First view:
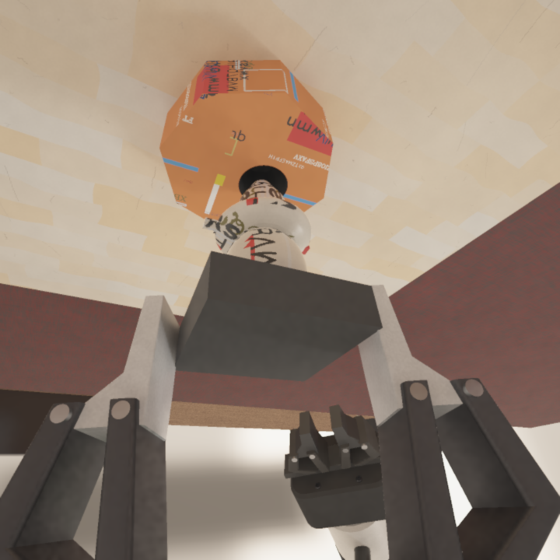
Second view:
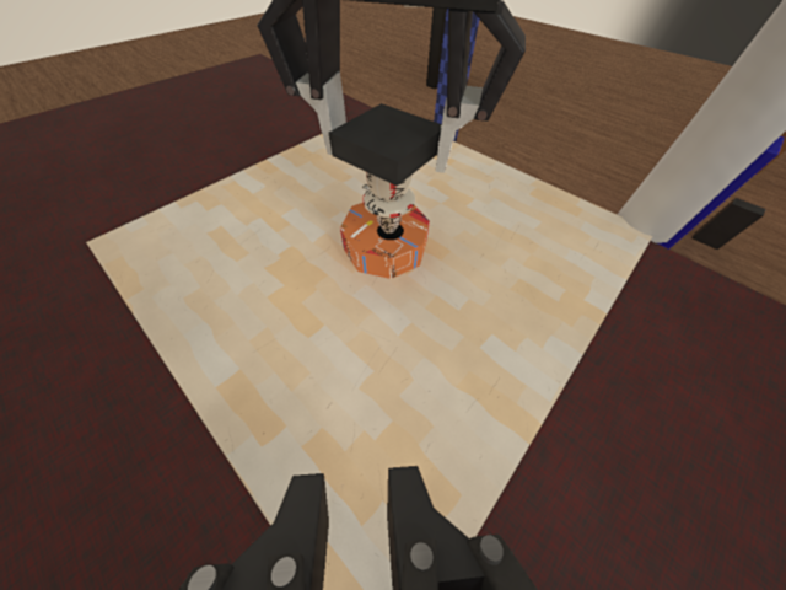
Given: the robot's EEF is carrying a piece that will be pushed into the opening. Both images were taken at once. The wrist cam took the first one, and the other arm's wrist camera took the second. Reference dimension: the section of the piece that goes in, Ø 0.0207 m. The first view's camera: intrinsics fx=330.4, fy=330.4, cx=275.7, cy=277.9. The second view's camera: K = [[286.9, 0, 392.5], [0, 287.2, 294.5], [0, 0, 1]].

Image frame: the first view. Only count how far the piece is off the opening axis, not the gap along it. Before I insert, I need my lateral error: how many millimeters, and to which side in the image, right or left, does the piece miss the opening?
0.9 mm, left
